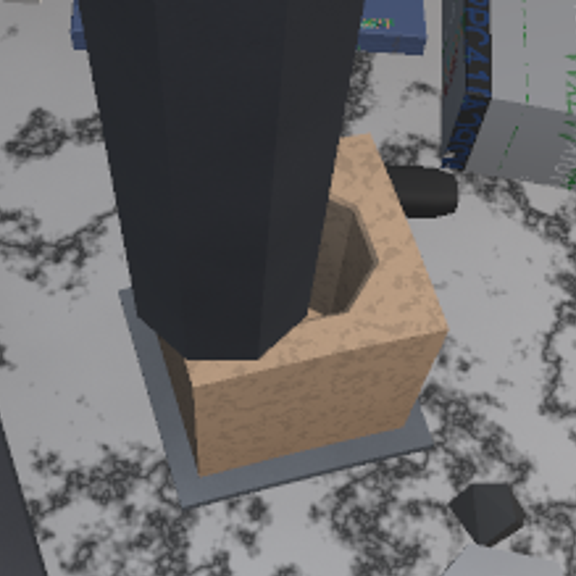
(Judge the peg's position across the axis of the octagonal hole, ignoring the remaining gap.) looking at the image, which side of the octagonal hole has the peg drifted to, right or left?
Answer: left
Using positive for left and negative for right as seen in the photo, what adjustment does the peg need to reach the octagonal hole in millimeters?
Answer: -12.6 mm
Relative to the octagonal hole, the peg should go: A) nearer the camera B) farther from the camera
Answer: B
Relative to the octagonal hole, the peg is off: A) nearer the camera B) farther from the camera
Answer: A
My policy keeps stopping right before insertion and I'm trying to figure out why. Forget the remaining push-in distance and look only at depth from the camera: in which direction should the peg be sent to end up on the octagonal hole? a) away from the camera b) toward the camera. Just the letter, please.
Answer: a
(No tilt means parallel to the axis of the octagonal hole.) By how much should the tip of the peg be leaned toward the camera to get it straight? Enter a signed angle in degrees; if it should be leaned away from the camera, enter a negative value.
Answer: 2°
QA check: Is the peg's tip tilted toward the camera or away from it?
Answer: The tip is tilted 2° away from the camera.
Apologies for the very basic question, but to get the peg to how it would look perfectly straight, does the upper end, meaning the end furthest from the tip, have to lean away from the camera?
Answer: Yes
